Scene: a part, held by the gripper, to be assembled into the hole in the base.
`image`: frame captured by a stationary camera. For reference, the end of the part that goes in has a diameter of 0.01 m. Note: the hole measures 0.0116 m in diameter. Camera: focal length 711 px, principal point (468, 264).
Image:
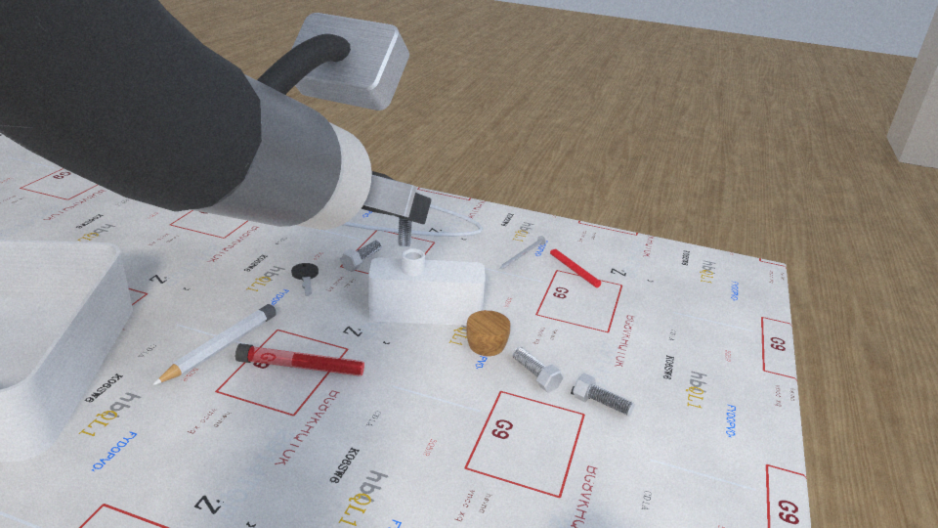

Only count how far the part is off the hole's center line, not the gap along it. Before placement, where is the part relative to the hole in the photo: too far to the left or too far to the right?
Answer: It's too far to the left.
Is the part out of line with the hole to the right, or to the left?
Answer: left
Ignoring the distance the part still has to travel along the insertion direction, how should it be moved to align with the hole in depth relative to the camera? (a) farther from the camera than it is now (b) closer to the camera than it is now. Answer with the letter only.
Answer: b
